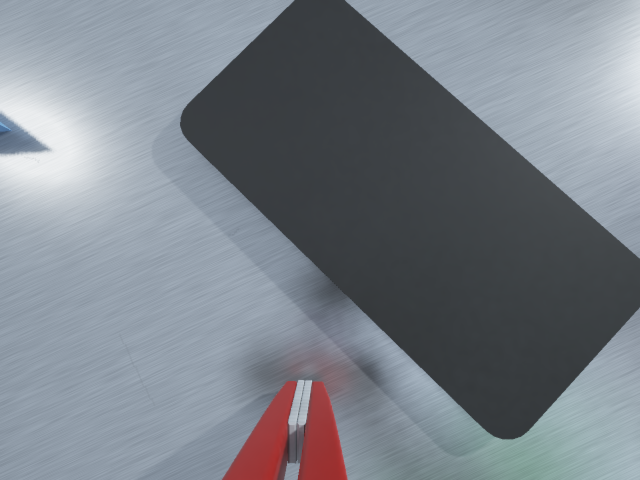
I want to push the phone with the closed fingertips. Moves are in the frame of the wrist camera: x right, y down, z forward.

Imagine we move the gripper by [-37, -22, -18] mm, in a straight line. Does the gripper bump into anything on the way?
No
